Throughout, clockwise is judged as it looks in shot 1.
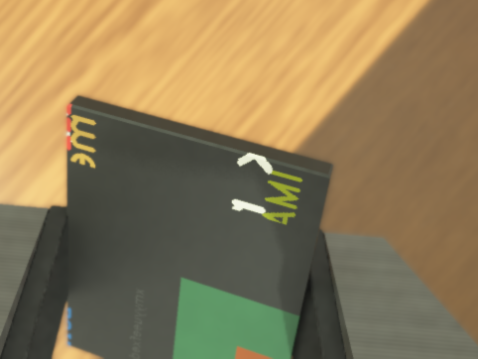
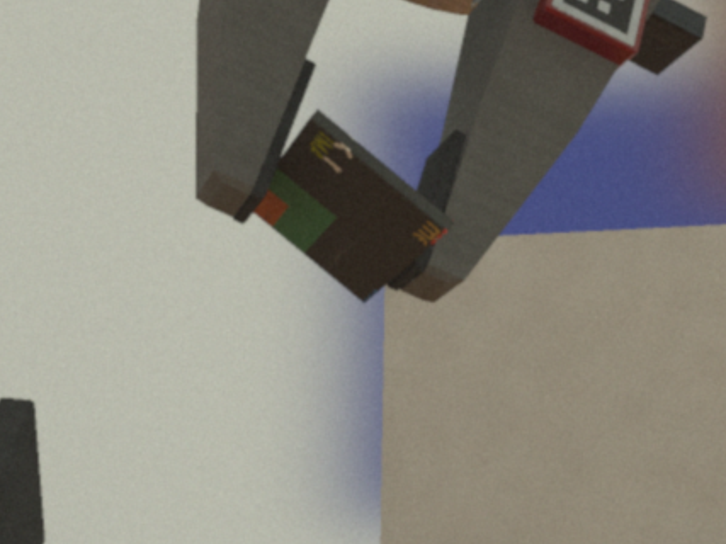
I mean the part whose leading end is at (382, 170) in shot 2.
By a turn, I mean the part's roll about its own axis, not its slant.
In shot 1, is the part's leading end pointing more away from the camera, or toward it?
Toward
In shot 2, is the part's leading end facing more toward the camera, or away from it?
Toward
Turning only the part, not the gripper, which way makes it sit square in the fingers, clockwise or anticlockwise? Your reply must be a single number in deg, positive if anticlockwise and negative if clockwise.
+17
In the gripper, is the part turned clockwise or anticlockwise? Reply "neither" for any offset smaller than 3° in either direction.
Clockwise
